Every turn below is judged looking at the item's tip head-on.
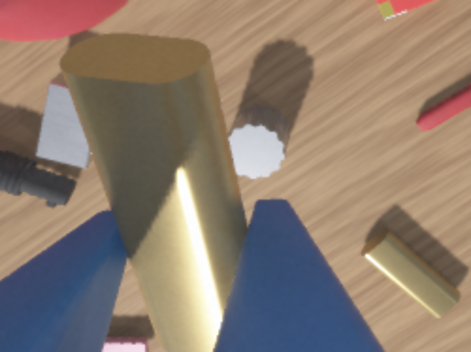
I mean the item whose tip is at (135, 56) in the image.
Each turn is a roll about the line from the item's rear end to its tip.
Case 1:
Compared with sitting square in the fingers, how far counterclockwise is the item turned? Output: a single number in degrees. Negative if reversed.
-15.6
